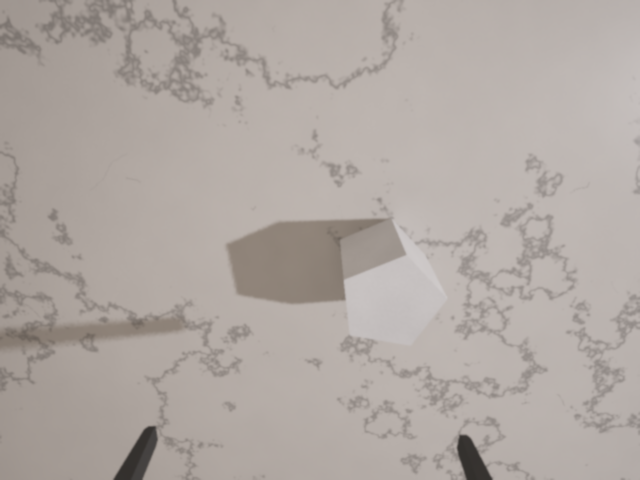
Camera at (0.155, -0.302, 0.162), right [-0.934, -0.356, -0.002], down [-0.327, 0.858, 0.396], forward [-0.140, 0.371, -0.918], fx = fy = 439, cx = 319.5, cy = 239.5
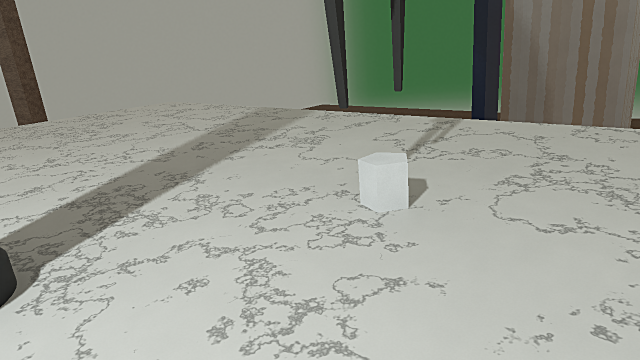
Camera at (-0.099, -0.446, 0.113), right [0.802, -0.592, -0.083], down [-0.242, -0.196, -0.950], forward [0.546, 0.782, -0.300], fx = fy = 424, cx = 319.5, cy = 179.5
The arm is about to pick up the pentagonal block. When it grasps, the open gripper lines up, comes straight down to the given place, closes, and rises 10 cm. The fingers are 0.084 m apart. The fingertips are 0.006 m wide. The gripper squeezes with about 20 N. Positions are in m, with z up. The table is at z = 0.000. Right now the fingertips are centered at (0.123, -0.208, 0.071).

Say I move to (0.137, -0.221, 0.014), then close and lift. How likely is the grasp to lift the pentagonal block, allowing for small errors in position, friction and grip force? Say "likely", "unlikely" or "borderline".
unlikely
